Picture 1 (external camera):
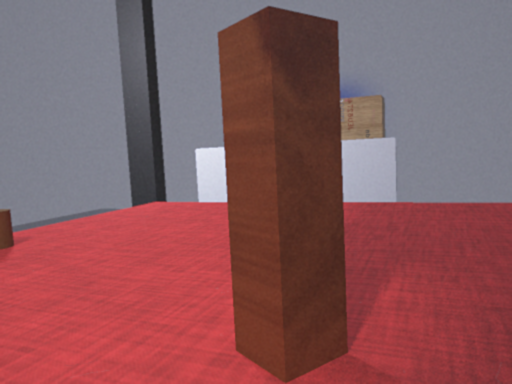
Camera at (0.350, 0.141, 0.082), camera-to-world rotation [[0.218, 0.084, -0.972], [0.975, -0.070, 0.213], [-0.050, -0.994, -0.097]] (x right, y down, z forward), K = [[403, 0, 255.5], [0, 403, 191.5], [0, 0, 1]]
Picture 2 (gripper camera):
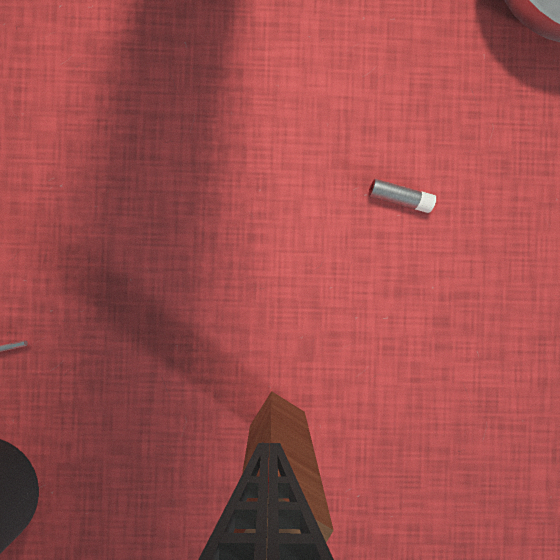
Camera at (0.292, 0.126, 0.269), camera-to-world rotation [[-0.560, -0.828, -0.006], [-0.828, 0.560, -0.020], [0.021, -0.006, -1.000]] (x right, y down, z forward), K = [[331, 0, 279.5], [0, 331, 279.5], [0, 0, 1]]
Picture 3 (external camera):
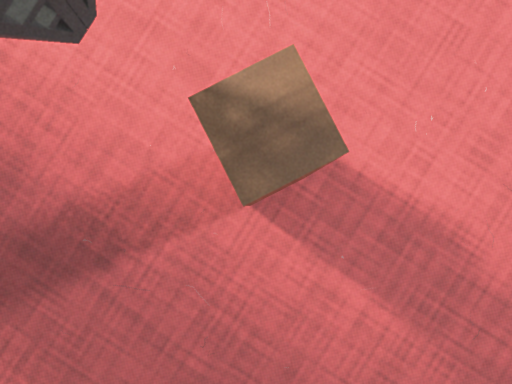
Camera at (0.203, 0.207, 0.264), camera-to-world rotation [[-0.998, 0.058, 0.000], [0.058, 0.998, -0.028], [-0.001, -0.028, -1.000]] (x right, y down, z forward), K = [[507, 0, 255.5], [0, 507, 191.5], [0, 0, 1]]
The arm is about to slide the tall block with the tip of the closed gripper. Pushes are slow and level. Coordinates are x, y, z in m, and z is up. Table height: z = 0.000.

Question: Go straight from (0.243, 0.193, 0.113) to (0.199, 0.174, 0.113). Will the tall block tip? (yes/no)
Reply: yes
